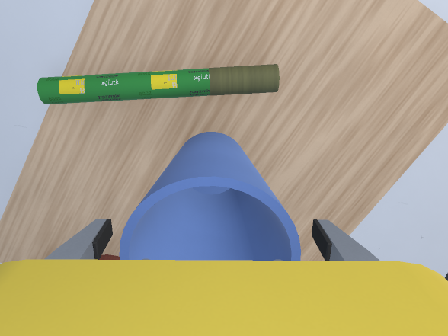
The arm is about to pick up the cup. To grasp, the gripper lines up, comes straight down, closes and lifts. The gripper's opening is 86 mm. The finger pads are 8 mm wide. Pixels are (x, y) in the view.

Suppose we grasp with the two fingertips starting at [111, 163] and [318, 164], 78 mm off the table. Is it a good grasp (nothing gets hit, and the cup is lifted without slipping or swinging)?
No.
